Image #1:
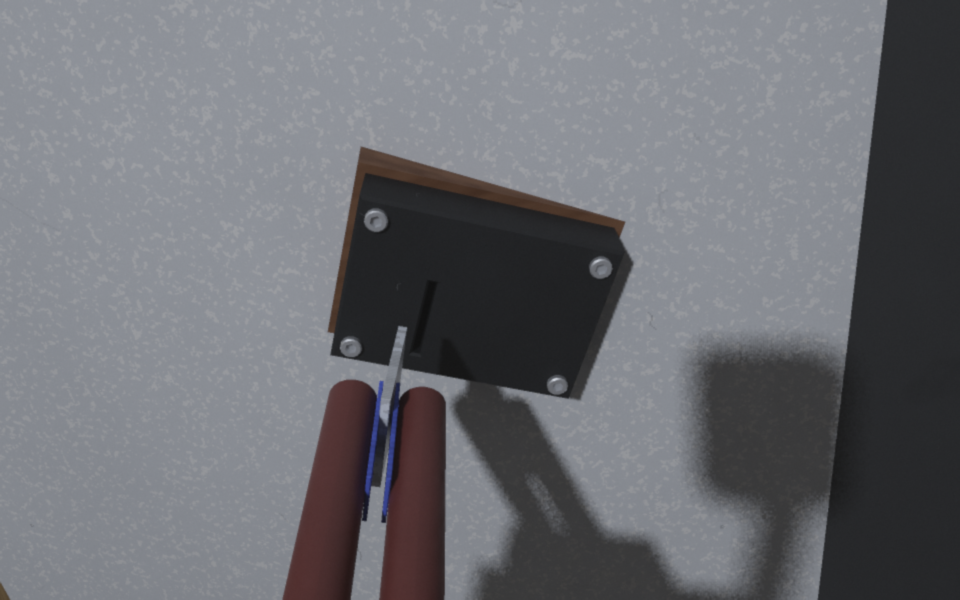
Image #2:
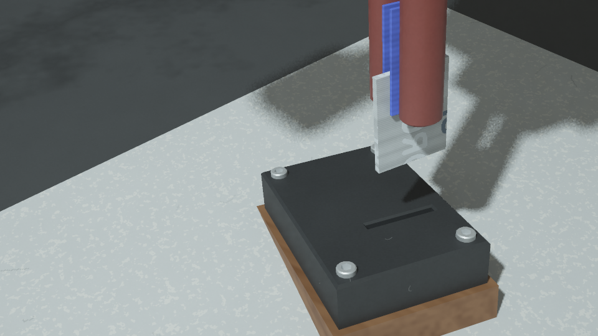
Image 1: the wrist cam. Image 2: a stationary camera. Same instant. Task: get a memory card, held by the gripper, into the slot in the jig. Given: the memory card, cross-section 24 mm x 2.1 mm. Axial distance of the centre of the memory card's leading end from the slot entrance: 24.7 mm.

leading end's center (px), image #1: (398, 367)
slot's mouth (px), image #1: (424, 319)
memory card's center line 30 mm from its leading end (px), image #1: (381, 439)
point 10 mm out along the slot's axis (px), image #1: (423, 338)
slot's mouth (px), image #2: (400, 216)
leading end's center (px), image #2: (411, 159)
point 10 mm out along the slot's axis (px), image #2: (400, 191)
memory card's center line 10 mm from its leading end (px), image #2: (411, 132)
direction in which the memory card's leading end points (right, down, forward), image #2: [0.09, 0.81, 0.57]
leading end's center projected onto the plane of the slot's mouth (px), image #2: (410, 225)
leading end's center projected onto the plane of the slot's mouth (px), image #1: (403, 316)

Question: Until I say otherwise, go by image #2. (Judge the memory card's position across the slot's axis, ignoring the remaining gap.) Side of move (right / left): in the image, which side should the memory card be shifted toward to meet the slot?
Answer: Left

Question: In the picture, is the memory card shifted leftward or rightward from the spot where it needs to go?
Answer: It's shifted rightward.

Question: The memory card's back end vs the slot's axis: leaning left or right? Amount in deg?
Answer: left, 1°

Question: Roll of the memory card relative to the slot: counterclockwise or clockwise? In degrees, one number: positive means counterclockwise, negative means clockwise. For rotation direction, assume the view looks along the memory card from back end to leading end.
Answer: 5

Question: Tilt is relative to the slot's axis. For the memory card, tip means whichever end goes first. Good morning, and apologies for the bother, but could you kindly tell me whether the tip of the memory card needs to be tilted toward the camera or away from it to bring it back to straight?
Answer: Toward

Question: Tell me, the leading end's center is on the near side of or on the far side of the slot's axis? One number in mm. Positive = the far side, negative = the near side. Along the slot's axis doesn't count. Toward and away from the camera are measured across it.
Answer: -5

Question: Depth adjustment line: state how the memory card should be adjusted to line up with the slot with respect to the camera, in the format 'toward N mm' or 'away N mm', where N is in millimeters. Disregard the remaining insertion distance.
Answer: away 5 mm

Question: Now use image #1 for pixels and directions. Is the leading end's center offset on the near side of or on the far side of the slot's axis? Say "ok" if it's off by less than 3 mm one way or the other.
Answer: ok

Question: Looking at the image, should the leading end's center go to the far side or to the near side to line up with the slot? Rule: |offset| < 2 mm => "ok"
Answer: ok
